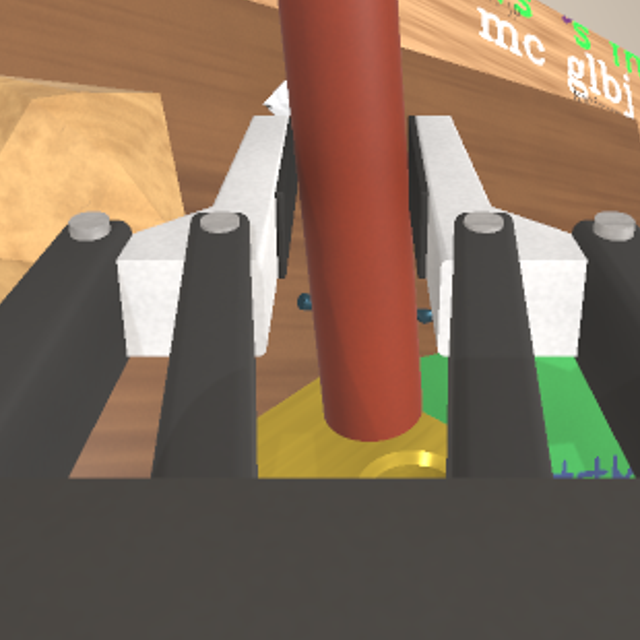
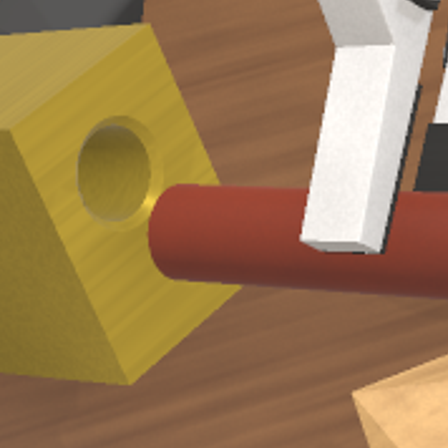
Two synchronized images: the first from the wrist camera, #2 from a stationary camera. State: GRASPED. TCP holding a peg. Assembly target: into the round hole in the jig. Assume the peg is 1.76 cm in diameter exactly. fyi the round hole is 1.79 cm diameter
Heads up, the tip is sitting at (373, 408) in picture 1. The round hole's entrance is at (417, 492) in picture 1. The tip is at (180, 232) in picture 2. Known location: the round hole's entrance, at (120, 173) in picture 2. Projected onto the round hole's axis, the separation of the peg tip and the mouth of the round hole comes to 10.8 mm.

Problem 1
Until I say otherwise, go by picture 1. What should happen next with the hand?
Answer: Tilt the peg's tail end 6° right, pivoting on its tip. Shift the peg 8.7 mm right and 7.9 mm to the near side. Then push it straight in.

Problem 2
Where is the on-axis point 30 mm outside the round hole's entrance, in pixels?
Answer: (428, 345)

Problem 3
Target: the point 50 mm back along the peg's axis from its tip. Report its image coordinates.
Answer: (350, 148)

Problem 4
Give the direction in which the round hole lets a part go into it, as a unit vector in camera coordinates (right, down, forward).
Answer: [-0.03, 0.93, 0.38]

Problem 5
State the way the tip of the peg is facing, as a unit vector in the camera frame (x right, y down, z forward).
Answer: [0.08, 0.92, 0.38]

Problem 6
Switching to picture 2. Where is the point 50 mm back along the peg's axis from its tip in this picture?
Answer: (407, 244)

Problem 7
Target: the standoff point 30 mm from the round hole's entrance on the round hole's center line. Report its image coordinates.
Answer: (234, 172)

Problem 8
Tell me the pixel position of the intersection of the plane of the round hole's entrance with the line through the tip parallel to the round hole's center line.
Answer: (140, 231)

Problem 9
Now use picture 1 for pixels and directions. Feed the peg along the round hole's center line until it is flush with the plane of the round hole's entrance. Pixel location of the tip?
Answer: (370, 457)
